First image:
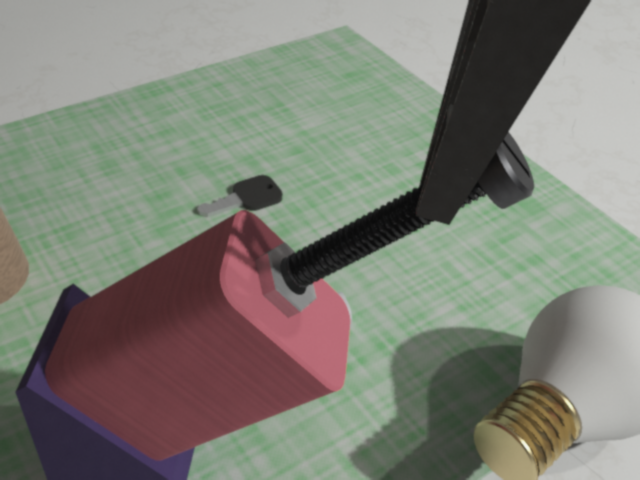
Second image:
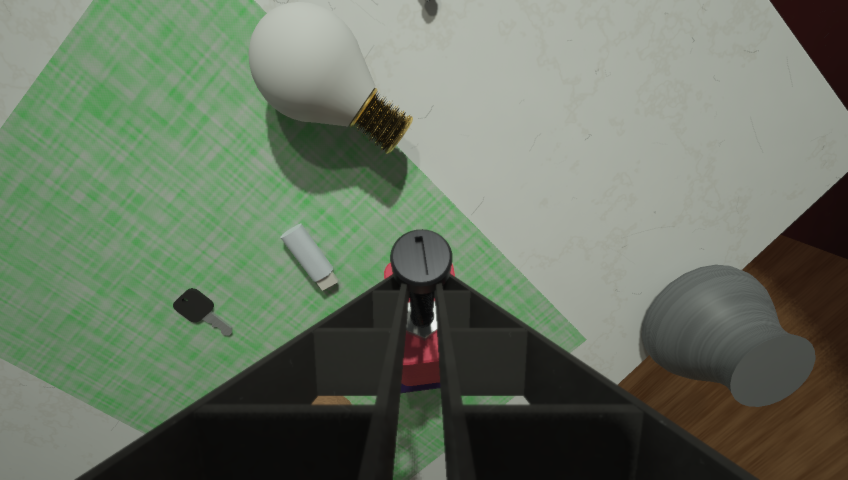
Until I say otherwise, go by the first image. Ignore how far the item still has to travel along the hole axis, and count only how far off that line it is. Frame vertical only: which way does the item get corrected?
Toward the bottom
